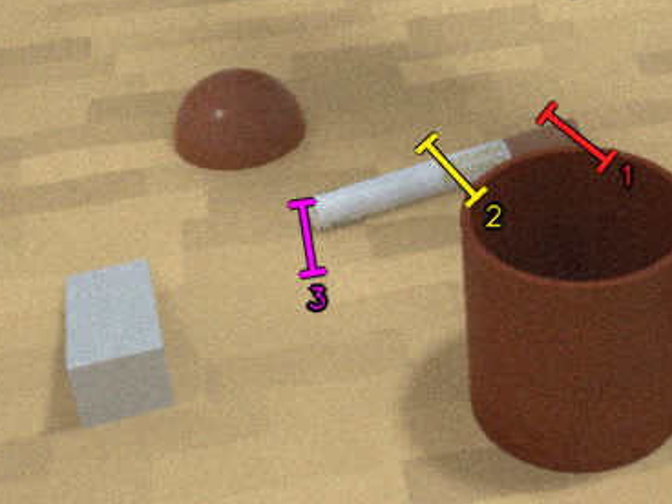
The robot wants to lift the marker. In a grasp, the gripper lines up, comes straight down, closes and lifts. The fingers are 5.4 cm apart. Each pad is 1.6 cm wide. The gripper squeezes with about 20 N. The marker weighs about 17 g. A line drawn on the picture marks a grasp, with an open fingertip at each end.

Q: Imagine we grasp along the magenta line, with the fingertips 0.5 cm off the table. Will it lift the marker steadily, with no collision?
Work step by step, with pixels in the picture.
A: Open fingertips: (301, 203) and (313, 272)
Way in: clear.
The fingers overlap it by 1.1 cm from their tips.
They meet a corner or a slope.
That's too steep for friction to hold.
Answer: No
